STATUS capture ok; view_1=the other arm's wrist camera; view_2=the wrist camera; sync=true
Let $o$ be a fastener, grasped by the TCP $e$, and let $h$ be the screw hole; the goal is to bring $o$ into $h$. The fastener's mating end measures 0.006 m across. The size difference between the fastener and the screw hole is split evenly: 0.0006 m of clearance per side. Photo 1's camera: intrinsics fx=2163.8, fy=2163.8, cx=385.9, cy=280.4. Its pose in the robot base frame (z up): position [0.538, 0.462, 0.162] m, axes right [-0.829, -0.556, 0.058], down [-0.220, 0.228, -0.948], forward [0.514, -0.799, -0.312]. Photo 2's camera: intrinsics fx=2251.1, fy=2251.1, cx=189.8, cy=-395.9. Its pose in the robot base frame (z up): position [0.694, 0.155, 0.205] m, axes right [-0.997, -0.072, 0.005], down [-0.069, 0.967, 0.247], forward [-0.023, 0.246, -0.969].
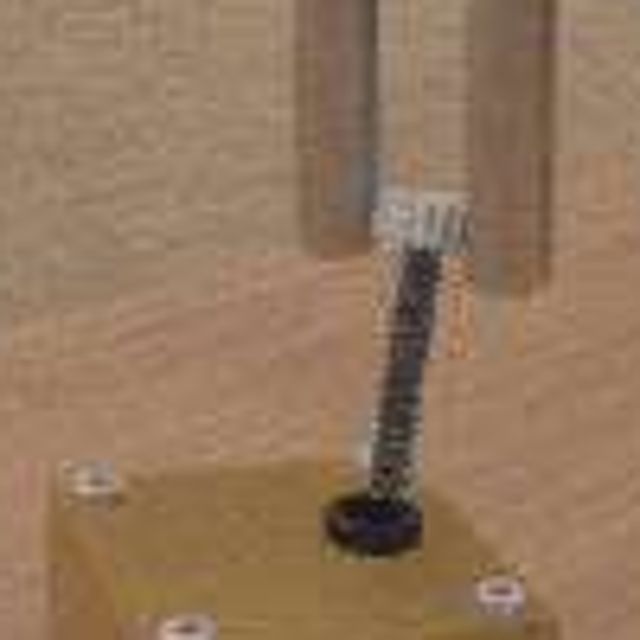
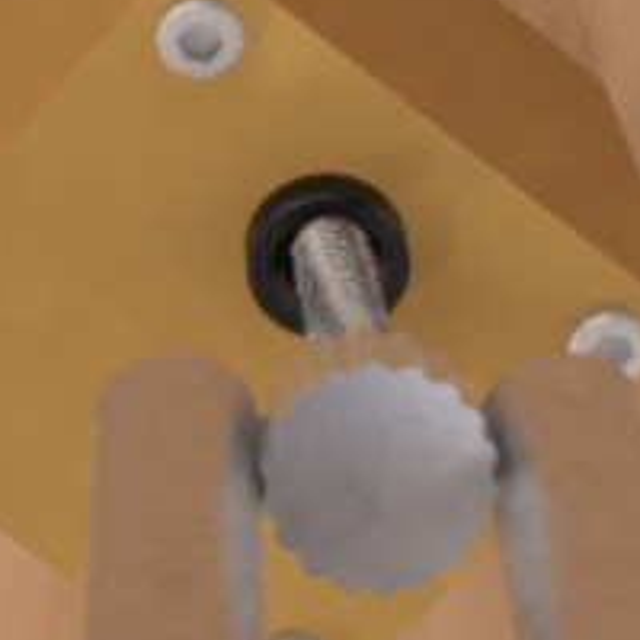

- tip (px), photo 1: (384, 492)
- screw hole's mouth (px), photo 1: (374, 509)
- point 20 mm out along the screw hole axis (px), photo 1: (383, 363)
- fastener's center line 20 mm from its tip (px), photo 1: (408, 342)
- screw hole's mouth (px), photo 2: (328, 270)
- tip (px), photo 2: (331, 253)
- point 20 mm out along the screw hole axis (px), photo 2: (347, 424)
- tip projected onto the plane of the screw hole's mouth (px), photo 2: (330, 242)
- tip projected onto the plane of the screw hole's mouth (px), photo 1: (384, 503)
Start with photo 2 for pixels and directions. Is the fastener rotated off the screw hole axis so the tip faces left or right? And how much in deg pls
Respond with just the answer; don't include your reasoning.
2° left
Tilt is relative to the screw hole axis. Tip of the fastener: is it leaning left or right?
Left.
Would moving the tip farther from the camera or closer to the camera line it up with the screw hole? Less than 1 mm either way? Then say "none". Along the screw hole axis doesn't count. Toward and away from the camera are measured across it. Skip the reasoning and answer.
farther
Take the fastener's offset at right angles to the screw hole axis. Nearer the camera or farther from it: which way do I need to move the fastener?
Farther from it.
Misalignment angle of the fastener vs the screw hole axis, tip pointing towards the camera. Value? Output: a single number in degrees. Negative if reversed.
-11
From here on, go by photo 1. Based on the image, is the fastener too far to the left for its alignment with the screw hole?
No
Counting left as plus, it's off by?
-1.2 mm
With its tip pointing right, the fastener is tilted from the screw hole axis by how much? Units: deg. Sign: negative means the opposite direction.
-5
